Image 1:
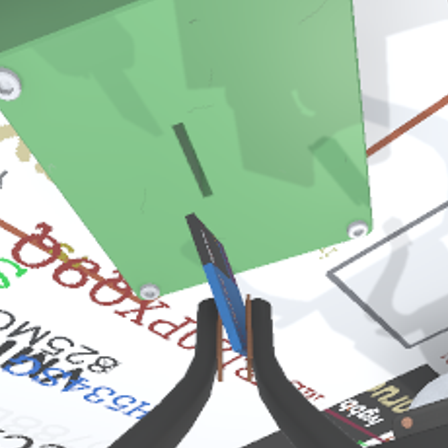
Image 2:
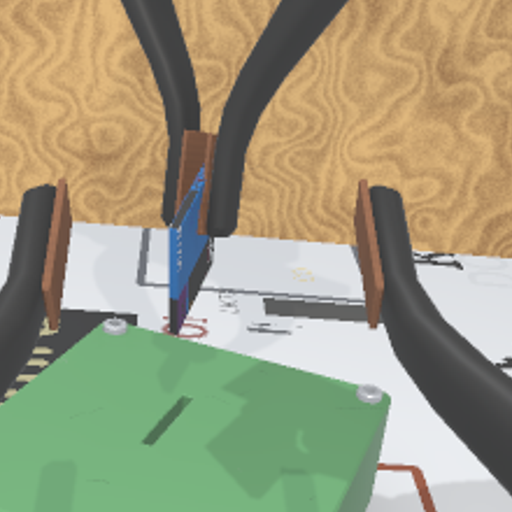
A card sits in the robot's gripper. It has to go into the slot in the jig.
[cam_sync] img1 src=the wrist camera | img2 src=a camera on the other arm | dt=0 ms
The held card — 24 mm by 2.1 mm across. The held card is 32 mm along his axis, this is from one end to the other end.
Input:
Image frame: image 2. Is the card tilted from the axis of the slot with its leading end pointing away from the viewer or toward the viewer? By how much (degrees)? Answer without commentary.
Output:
away, 23°
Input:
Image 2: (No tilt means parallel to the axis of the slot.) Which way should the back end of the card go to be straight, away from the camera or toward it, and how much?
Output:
Away from the camera, 23 degrees.
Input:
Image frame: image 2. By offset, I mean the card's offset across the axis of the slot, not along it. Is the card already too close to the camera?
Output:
No
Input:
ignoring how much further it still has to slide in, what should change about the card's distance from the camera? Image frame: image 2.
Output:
make it closer
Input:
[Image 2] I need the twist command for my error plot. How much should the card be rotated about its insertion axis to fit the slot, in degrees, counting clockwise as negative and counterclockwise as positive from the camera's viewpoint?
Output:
-4°
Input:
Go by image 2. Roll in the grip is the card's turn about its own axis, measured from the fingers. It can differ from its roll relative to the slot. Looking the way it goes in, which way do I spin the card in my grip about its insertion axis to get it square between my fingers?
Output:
Clockwise
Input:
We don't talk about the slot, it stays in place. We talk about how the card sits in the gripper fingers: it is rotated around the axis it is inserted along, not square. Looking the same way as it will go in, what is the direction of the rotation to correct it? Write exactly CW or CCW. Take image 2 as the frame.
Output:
CW
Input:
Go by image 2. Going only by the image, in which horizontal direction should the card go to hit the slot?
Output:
Leftward
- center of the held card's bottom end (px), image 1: (205, 231)
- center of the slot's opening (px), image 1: (194, 163)
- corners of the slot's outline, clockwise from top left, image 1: (172, 126), (182, 123), (213, 195), (203, 198)
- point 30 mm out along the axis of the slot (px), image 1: (207, 246)
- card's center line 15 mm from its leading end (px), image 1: (226, 289)
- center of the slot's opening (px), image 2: (168, 418)
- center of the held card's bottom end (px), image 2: (191, 297)
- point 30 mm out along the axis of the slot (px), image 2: (177, 305)
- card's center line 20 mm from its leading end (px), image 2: (193, 233)
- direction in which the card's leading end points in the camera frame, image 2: [-0.07, 0.61, 0.79]
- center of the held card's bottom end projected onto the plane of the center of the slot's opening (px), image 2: (181, 410)
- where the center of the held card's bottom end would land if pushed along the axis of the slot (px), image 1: (191, 146)
